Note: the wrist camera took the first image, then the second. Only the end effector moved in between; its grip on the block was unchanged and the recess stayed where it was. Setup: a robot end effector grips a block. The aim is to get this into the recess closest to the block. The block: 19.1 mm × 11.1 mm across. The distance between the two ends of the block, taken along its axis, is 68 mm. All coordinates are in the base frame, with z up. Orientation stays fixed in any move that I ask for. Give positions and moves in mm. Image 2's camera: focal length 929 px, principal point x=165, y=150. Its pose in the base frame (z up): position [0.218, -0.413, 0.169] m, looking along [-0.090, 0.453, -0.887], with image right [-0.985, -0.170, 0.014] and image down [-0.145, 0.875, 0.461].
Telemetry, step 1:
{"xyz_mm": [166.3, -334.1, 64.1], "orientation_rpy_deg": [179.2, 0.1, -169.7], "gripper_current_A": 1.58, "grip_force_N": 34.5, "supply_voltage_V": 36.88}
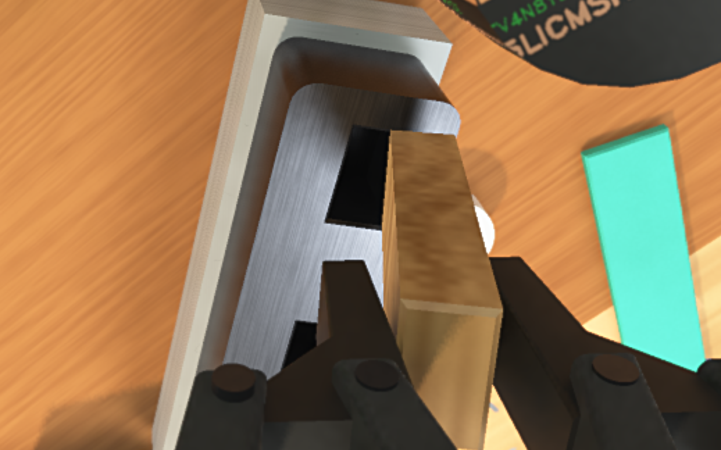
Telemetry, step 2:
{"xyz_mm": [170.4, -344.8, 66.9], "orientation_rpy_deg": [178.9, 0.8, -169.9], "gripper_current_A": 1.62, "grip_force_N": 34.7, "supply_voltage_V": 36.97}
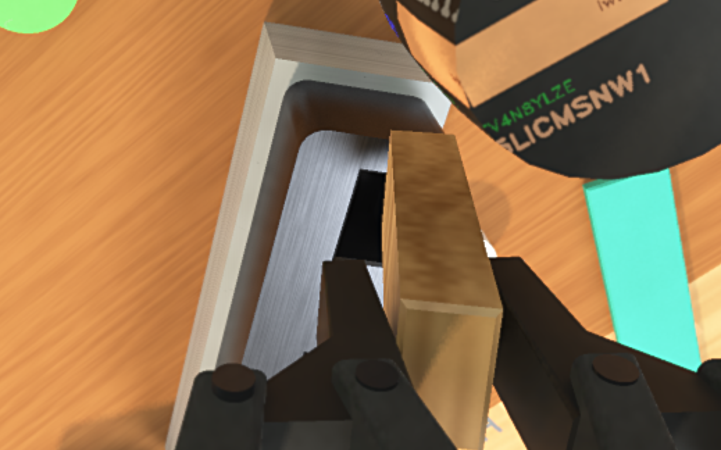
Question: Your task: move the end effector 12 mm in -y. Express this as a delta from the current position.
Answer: [0.0, -12.0, 0.0]
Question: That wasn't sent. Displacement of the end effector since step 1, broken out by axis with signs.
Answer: [4.1, -10.7, 2.8]
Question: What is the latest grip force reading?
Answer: 34.7 N
